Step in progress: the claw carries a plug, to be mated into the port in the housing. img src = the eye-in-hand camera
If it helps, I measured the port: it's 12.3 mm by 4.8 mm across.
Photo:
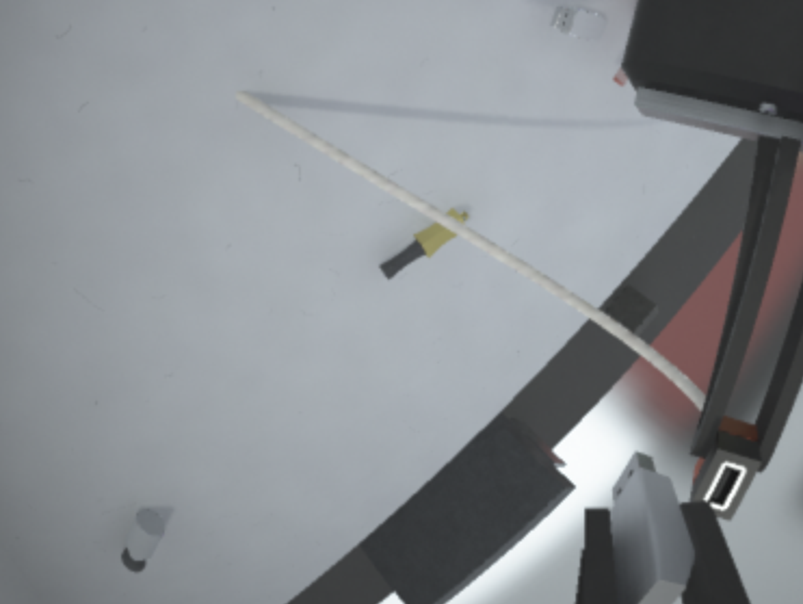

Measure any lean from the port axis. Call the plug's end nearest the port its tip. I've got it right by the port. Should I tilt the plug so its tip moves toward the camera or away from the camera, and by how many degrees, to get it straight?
Tip away from the camera, 2°
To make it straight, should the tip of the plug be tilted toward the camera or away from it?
The tip should be tilted 2° away from the camera.
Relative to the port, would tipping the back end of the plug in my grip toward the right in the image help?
No
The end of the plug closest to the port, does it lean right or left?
It leans left.
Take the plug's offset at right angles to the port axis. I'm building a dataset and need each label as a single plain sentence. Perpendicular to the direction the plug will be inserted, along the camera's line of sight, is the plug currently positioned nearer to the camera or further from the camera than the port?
It is positioned nearer to the camera.
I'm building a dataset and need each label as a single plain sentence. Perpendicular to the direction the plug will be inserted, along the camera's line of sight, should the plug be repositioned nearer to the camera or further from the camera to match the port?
It should be repositioned further from the camera.
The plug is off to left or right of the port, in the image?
Left
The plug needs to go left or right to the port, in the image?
Right
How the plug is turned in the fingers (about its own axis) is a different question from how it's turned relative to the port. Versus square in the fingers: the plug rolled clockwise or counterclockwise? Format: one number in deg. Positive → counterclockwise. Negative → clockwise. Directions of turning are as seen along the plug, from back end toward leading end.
-26
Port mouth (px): (724, 486)
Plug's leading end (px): (631, 473)
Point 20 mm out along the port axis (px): (723, 526)
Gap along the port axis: 15.8 mm
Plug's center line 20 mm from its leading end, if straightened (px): (613, 516)
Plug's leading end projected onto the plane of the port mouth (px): (642, 446)
